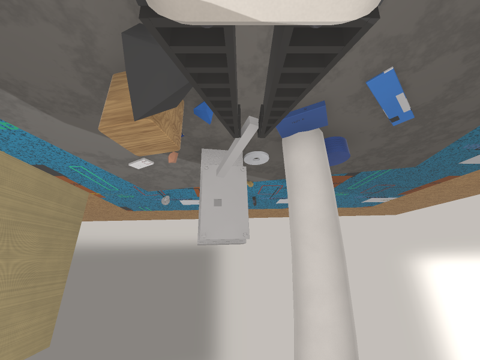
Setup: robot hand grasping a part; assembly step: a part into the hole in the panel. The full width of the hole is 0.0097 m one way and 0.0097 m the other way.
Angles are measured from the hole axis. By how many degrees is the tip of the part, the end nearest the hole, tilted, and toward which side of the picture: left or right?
11.2° to the left
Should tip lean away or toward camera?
away
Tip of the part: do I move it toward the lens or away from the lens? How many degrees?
Away from the lens, 12.3°
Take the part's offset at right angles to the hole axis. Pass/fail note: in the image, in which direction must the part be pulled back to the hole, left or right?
Right
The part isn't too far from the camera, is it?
Yes, it is.
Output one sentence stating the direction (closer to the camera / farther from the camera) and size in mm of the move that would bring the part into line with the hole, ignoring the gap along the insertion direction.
Move it 22.6 mm closer to the camera.
